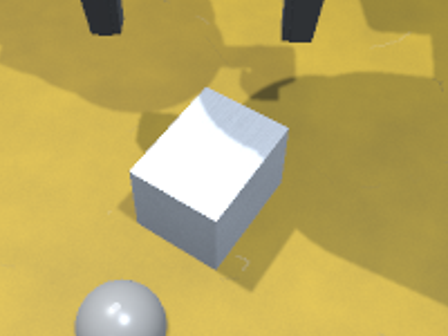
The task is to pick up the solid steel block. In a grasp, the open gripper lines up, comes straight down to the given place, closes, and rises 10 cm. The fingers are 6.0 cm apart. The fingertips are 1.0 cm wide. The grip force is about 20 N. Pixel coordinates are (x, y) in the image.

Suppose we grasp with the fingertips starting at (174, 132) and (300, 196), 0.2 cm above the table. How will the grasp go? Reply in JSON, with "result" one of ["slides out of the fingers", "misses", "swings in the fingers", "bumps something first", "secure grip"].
{"result": "secure grip"}
